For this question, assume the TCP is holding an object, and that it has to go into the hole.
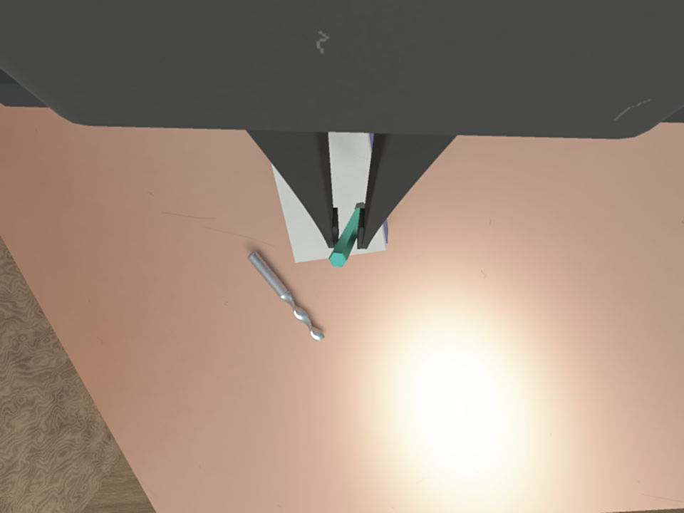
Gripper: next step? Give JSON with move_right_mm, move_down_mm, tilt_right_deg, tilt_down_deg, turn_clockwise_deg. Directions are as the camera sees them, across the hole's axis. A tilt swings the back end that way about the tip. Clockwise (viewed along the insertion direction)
{"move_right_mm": -1.2, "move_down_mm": 3.2, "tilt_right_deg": 4, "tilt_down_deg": -3, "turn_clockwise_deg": -13}
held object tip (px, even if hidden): (359, 214)
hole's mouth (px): (360, 208)
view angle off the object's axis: 20 deg
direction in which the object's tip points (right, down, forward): [0.19, -0.40, 0.89]
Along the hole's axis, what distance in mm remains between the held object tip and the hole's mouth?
Can't tell exactly from nearly end-on: roughly 5 to 31 mm. A side view would help.
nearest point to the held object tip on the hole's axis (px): (357, 219)
